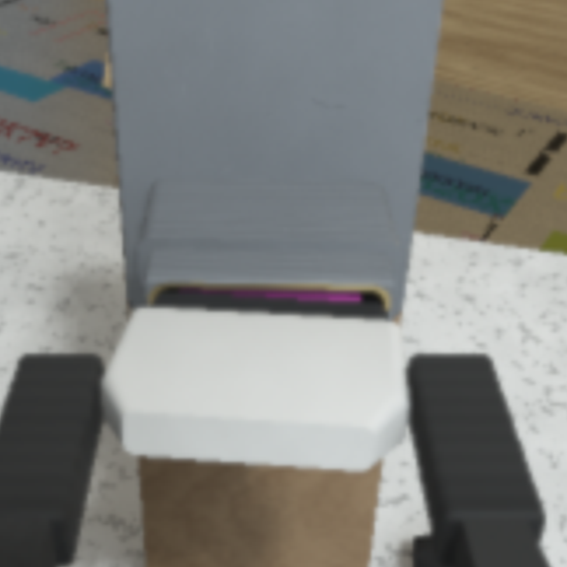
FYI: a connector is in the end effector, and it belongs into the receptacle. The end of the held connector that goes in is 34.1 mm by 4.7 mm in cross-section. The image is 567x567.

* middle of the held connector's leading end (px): (269, 310)
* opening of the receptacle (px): (269, 302)
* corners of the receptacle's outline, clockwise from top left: (156, 287), (383, 290), (380, 317), (157, 314)
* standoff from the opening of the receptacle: 5 mm
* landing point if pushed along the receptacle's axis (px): (269, 290)

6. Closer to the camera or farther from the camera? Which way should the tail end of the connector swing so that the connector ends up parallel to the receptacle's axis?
farther

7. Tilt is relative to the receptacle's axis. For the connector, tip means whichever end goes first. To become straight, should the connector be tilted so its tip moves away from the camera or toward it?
It should be tilted so its tip moves toward the camera.

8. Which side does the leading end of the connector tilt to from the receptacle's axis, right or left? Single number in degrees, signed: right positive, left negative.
+5.6

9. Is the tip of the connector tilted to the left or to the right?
The tip is tilted to the right.

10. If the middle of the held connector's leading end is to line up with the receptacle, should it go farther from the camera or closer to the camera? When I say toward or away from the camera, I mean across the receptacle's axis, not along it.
farther

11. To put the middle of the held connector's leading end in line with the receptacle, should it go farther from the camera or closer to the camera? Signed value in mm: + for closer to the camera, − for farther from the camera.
-2
